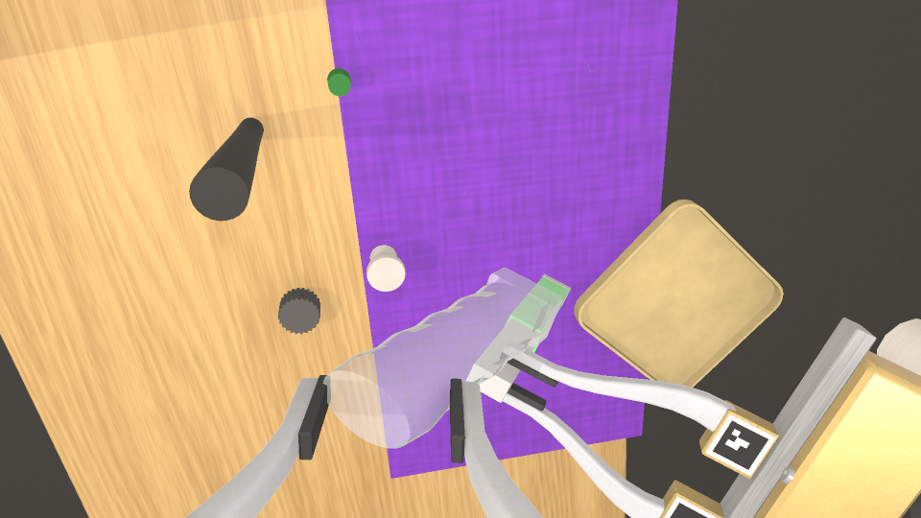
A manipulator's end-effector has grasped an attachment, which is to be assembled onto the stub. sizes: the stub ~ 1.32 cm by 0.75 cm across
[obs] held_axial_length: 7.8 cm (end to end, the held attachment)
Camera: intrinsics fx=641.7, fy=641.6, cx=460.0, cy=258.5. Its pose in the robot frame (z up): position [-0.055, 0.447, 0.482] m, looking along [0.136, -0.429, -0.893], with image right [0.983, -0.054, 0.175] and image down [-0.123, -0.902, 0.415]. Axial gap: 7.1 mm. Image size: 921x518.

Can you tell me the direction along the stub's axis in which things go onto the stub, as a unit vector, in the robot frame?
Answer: [0.43, -0.27, -0.86]

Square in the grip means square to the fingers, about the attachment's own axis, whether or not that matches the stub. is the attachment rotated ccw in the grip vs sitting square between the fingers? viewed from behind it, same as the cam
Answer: no

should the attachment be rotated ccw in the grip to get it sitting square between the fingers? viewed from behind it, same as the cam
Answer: yes

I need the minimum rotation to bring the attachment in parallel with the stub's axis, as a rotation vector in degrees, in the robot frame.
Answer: [-1, 11, -4]

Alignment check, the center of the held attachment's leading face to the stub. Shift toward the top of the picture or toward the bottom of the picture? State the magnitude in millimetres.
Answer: 29 mm down

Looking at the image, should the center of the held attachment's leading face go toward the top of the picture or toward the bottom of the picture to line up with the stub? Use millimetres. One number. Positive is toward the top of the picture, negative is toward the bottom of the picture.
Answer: -29

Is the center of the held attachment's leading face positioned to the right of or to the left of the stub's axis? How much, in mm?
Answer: 13 mm right

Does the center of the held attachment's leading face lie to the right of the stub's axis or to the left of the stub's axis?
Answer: Right

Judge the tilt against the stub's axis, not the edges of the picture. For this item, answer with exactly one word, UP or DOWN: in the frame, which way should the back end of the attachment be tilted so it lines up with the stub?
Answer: UP

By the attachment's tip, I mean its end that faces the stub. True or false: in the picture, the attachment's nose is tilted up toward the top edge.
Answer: True

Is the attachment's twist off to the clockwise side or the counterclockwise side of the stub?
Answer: counterclockwise

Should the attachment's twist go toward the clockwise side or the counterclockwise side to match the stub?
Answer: clockwise
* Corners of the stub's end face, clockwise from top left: (474, 363), (510, 383), (500, 403), (464, 382)
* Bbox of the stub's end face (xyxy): [464, 363, 510, 403]
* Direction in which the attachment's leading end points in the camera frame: [0.48, -0.20, 0.86]
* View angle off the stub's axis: 25°
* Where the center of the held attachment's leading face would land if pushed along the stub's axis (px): (529, 297)
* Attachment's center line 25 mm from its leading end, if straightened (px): (506, 324)
